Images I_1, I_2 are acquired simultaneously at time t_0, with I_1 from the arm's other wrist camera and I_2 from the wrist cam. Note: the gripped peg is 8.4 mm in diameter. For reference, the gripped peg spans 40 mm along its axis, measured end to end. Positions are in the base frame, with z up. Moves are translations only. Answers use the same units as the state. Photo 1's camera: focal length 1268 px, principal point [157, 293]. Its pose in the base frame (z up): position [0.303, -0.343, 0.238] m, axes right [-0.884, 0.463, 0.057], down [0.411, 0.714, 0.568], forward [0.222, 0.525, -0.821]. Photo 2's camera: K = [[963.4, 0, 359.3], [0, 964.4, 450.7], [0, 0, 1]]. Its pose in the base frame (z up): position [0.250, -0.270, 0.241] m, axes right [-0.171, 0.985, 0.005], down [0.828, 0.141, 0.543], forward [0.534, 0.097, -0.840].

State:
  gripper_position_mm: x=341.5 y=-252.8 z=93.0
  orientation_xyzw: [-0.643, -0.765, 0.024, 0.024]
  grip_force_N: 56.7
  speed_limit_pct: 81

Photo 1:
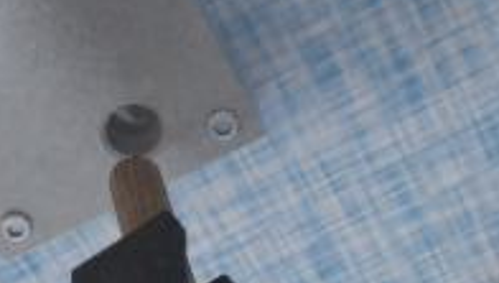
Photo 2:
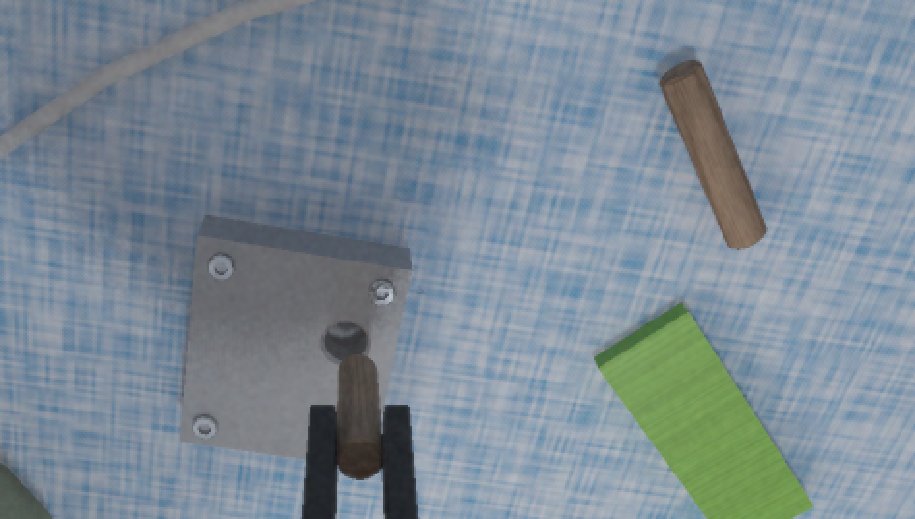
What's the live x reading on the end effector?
341.5
